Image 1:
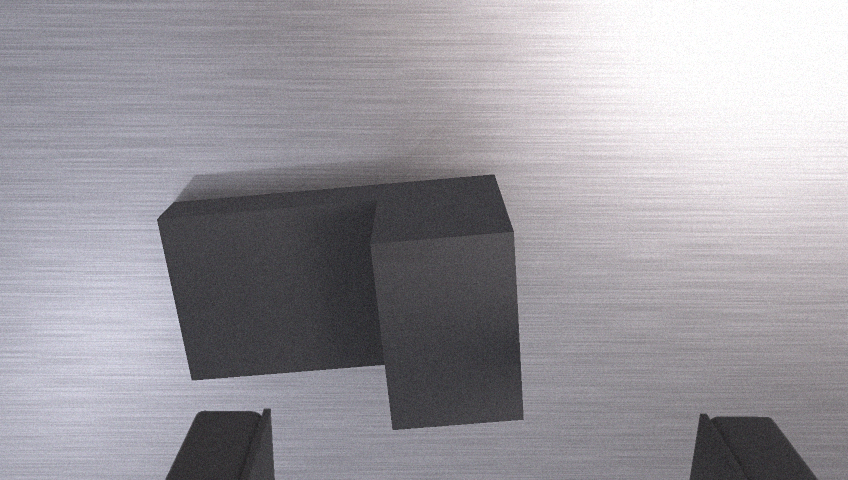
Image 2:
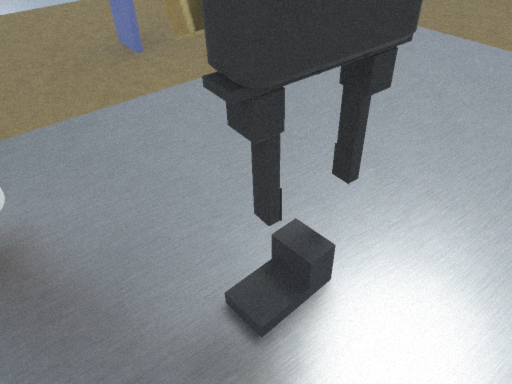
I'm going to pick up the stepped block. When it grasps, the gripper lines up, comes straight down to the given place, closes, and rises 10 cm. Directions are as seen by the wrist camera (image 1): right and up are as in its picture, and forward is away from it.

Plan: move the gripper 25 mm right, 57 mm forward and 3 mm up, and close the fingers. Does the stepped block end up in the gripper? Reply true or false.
false

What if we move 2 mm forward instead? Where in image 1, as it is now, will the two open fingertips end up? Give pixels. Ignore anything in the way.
(276, 454) and (687, 459)

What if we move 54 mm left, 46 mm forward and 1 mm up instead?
(45, 391) and (341, 394)

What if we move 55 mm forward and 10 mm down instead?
(324, 432) and (602, 435)

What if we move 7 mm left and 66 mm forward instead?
(299, 376) and (560, 379)
